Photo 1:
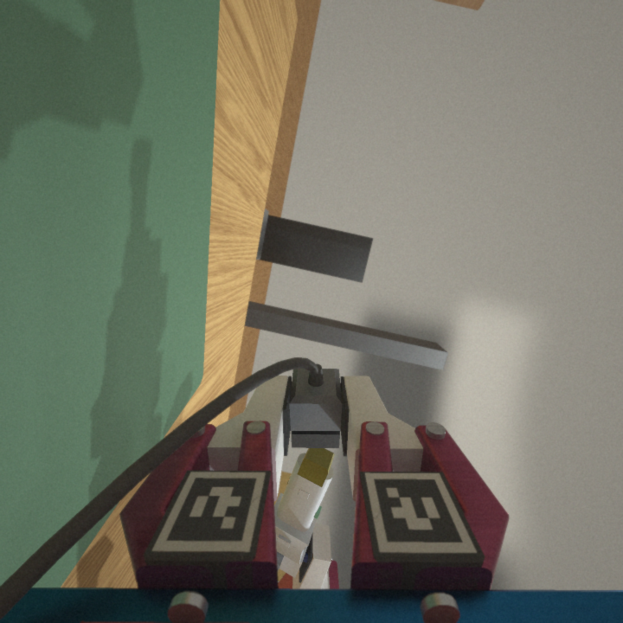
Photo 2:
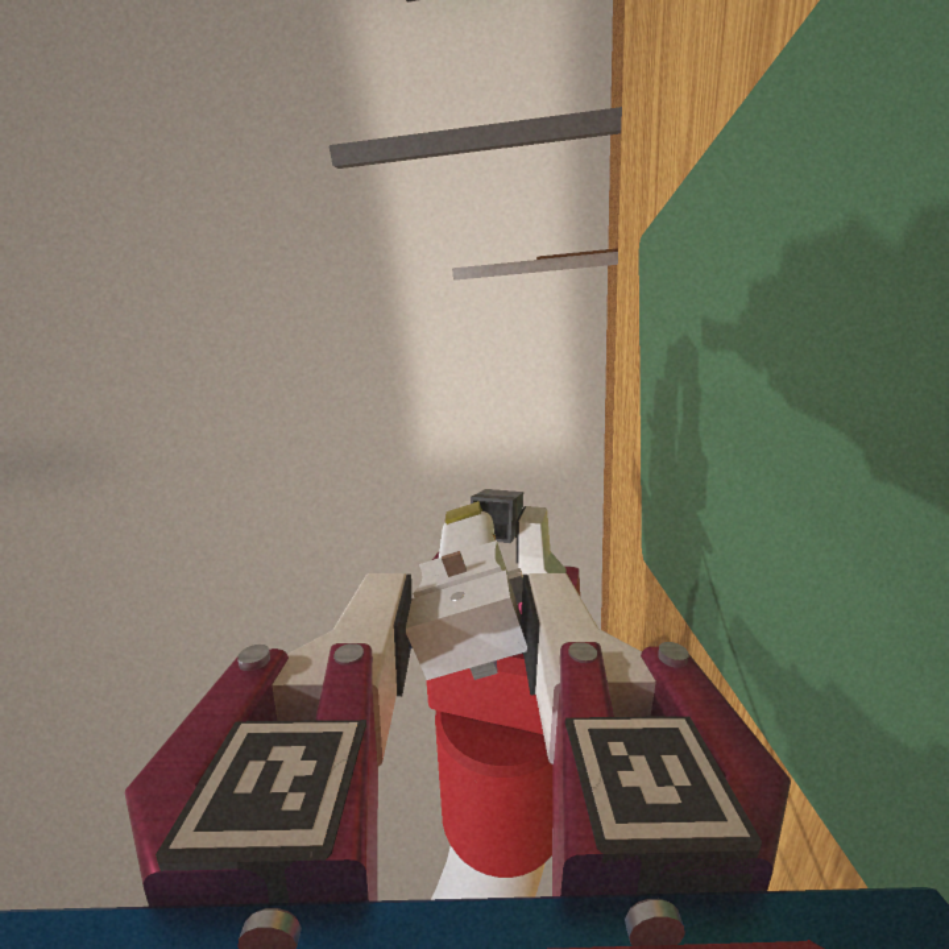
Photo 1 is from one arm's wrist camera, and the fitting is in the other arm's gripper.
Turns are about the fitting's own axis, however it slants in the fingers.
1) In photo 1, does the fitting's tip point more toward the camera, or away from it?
toward
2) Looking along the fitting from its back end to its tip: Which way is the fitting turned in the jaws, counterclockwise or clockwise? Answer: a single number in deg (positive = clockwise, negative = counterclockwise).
-19
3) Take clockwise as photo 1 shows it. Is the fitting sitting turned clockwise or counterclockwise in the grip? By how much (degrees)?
clockwise, 19 deg
